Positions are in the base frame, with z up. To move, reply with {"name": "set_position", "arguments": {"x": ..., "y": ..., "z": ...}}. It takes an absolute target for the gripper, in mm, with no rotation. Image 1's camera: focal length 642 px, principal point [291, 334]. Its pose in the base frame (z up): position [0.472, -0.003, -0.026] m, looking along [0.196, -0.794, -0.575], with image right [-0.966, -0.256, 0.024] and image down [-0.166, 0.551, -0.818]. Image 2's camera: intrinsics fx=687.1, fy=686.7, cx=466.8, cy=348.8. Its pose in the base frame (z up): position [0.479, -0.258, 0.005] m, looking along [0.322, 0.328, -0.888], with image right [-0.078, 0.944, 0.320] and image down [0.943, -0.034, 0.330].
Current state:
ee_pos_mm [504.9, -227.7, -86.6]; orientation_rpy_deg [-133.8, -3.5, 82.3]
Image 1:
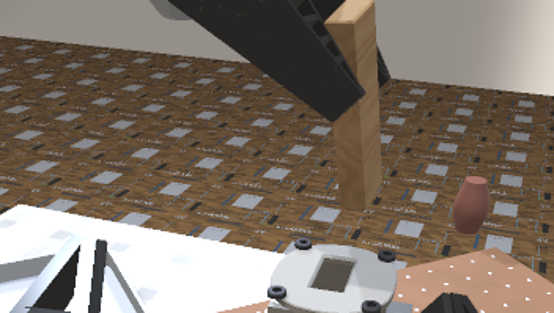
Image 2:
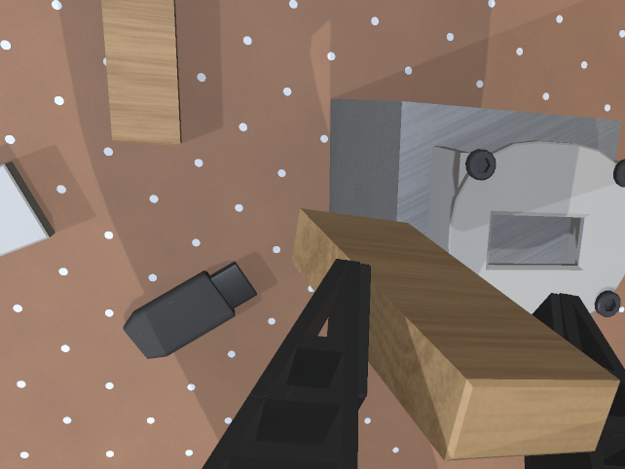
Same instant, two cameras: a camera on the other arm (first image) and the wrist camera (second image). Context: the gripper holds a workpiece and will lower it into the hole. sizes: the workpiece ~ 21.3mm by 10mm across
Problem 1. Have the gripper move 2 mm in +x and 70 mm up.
{"name": "set_position", "arguments": {"x": 506.9, "y": -227.7, "z": -16.6}}
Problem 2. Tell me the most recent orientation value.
[-133.8, -3.5, 82.3]
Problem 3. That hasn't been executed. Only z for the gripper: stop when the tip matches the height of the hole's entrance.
{"name": "set_position", "arguments": {"x": 504.9, "y": -227.7, "z": -96.8}}
